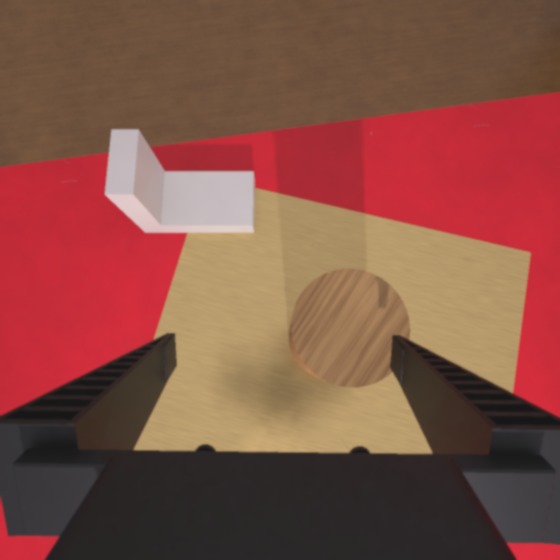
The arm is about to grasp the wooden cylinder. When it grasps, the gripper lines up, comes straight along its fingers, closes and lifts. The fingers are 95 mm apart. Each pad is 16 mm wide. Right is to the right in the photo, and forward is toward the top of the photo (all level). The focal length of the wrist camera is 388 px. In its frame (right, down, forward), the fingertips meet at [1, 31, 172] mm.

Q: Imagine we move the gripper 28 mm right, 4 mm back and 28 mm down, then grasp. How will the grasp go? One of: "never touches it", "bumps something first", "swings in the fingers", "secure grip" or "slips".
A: secure grip

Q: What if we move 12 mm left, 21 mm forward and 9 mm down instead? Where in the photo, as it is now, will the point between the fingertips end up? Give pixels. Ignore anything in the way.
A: [258, 306]

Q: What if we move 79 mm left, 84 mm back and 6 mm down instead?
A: [94, 555]
